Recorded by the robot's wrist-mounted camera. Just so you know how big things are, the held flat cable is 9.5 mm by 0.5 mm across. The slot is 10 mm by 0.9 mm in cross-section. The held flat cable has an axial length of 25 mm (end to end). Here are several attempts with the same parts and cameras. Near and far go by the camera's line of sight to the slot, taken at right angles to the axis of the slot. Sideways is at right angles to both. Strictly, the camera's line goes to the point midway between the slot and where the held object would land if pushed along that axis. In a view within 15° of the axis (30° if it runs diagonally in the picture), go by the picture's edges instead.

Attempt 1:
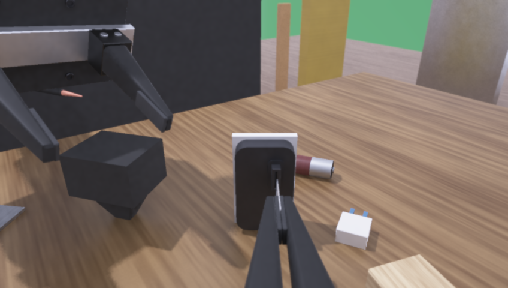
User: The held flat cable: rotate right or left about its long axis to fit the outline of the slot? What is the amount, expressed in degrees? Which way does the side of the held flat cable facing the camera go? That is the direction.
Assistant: 0°

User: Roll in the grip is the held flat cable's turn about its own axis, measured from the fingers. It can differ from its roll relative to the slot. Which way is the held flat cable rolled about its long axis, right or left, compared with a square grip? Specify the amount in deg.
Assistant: 0°

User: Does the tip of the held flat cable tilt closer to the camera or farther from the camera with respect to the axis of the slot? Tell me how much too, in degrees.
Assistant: 0°

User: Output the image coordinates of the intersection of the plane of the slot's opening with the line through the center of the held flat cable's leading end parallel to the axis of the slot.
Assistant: (276, 180)

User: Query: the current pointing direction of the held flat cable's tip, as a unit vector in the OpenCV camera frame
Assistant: [0.00, -0.43, 0.90]

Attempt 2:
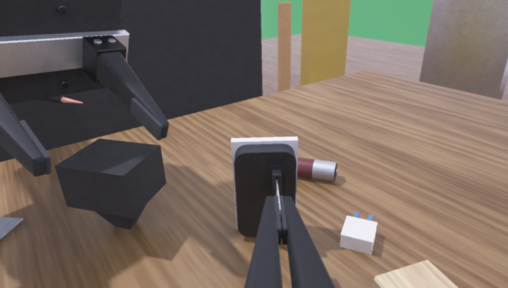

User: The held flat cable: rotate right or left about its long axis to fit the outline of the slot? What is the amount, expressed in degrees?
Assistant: 0°

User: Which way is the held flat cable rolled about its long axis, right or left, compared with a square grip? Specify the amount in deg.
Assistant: left, 2°

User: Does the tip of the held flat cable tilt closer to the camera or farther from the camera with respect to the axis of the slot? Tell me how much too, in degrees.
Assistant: 0°

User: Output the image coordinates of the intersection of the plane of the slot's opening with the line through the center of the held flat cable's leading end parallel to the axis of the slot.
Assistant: (276, 186)

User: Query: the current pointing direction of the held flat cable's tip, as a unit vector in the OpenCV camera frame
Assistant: [0.00, -0.43, 0.90]

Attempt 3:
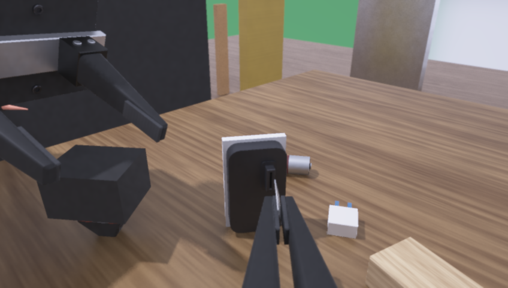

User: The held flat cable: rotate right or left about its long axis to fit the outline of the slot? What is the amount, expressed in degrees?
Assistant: right, 13°

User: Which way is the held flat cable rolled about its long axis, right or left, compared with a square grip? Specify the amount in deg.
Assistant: left, 13°

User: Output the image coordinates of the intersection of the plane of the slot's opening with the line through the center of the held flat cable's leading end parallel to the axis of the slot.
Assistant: (272, 177)

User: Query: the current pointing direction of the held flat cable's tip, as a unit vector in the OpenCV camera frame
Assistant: [0.00, -0.43, 0.90]

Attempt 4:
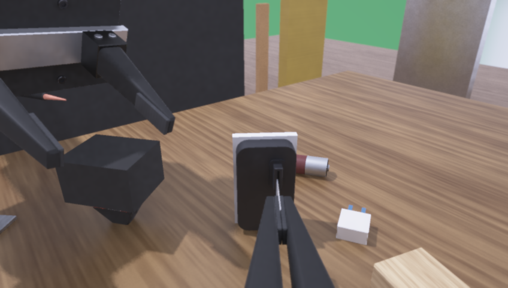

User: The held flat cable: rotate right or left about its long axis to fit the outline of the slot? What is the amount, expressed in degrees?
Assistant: 0°

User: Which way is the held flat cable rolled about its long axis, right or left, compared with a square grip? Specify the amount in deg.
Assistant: 0°

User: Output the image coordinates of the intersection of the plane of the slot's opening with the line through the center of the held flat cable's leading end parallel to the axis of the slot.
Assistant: (275, 179)

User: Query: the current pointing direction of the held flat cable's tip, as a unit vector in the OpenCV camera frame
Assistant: [0.00, -0.43, 0.90]

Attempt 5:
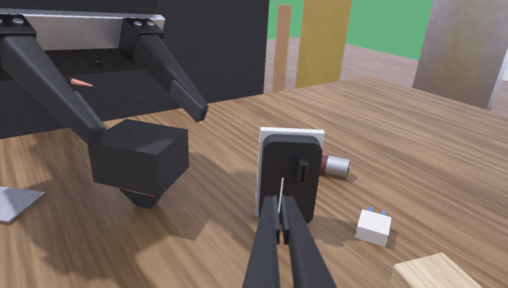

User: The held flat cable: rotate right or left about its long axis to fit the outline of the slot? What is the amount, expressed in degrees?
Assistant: right, 1°

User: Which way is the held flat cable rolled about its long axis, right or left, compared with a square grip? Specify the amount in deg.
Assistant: right, 1°

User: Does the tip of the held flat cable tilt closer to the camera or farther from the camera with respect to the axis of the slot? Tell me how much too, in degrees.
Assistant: closer, 5°

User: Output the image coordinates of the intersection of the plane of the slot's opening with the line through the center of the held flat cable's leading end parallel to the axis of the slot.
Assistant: (280, 174)

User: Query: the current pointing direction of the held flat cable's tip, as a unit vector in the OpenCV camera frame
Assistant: [0.14, -0.53, 0.84]

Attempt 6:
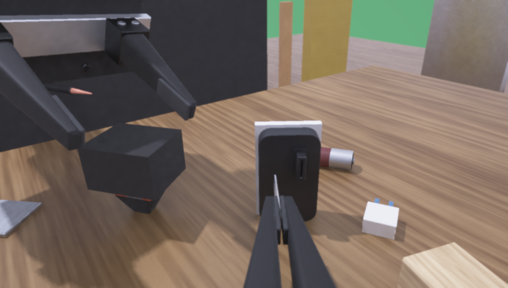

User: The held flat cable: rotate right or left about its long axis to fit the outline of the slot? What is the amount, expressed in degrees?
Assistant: left, 1°

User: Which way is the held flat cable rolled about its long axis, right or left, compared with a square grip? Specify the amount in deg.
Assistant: right, 1°

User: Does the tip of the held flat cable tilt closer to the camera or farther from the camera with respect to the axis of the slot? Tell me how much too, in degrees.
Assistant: closer, 20°

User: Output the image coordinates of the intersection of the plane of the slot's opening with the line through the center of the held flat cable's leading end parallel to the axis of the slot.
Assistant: (274, 175)

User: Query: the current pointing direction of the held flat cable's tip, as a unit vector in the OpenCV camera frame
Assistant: [-0.07, -0.71, 0.71]

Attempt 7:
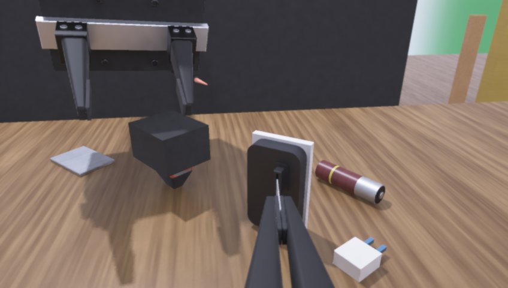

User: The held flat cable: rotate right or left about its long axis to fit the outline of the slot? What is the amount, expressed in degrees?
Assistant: 0°

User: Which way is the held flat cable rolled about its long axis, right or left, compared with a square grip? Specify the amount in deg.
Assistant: 0°

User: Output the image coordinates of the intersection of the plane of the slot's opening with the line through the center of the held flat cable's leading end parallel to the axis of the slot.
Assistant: (283, 180)

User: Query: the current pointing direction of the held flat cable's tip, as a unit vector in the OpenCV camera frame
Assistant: [0.00, -0.43, 0.90]

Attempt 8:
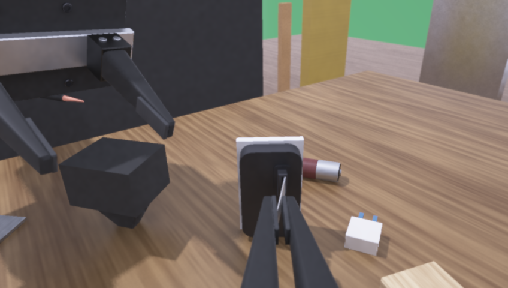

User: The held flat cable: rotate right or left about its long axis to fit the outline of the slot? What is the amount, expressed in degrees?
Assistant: right, 2°

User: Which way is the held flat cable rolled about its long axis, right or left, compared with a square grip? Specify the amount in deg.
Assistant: left, 4°

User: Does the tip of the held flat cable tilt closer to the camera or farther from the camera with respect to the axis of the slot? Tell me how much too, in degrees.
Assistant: closer, 9°

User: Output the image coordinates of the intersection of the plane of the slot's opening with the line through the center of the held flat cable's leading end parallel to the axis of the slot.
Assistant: (285, 182)

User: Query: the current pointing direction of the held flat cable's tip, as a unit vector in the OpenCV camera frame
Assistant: [0.22, -0.58, 0.78]
